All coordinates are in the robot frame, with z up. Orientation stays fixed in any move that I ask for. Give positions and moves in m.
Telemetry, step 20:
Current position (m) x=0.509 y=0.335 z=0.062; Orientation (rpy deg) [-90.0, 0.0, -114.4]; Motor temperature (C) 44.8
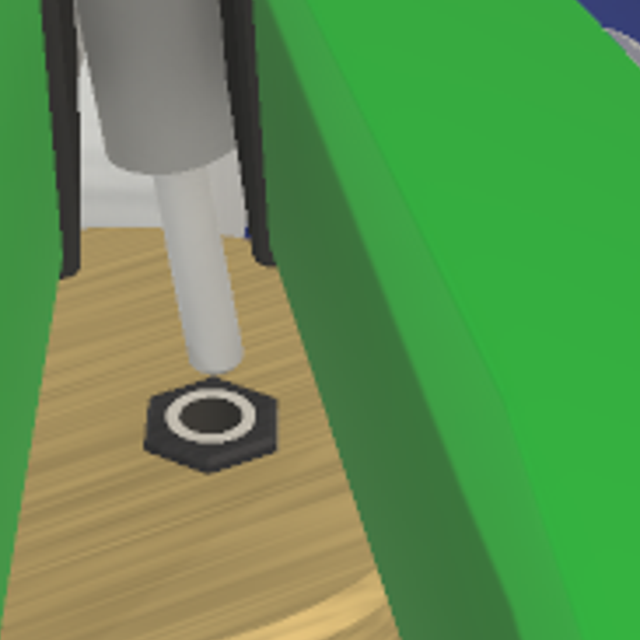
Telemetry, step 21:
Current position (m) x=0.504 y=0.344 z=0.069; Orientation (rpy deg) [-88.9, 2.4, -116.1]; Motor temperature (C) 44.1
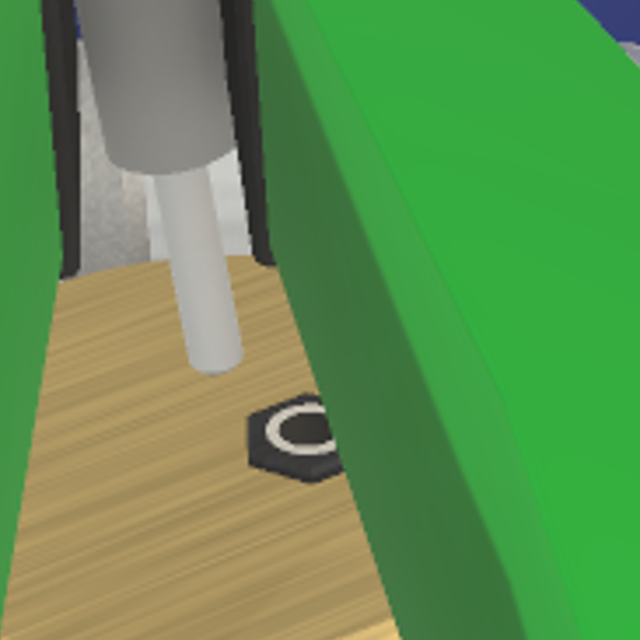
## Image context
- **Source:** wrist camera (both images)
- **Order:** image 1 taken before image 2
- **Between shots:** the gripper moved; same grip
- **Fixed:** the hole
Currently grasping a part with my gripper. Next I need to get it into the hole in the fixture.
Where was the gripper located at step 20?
x=0.509 y=0.335 z=0.062

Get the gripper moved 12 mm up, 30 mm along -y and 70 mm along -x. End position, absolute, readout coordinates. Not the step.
x=0.434 y=0.314 z=0.081

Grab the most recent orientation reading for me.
[-88.9, 2.4, -116.1]
